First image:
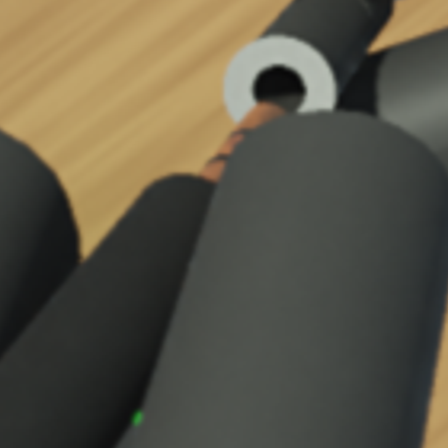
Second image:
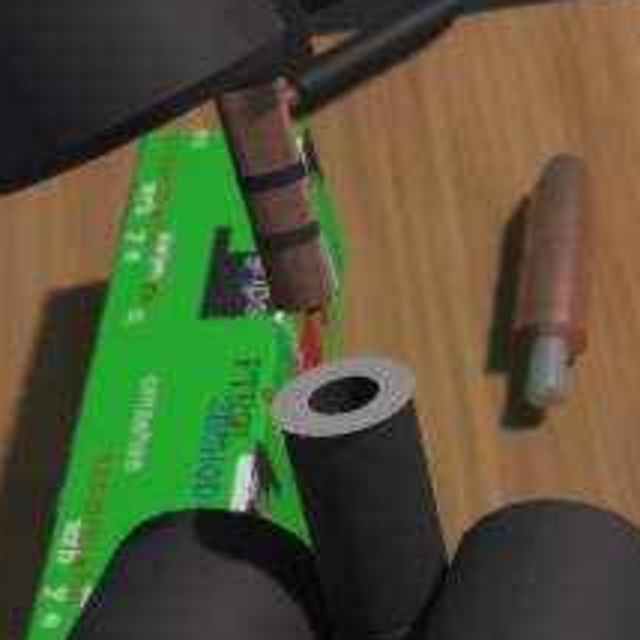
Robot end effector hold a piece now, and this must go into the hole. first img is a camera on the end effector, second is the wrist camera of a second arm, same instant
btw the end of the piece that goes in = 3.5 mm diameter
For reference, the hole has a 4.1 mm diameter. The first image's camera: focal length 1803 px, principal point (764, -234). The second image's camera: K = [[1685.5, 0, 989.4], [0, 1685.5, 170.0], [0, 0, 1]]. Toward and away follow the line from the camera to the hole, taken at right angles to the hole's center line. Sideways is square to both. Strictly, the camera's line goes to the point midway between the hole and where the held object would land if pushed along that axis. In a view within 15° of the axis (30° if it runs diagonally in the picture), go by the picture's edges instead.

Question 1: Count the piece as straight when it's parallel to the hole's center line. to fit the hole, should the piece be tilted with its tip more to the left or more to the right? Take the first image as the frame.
left
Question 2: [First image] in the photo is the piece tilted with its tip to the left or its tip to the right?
right
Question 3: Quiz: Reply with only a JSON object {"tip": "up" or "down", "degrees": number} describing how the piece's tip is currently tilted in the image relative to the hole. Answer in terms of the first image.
{"tip": "up", "degrees": 7.6}
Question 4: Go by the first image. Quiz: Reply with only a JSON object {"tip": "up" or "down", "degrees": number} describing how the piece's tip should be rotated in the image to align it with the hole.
{"tip": "down", "degrees": 7.6}
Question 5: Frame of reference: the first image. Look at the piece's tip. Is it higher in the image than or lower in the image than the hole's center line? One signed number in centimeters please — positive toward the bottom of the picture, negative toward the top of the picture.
-0.01
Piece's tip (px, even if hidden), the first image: (270, 122)
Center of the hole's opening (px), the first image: (279, 90)
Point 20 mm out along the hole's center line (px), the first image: (196, 195)
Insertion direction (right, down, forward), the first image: [-0.01, -0.15, 0.99]
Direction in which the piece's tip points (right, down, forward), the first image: [0.09, -0.28, 0.95]
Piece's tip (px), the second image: (308, 307)
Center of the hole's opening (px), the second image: (343, 395)
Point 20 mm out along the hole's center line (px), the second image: (270, 90)
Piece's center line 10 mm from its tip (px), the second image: (261, 142)
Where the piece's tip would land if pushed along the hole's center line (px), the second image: (332, 407)
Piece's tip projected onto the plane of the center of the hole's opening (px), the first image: (295, 89)
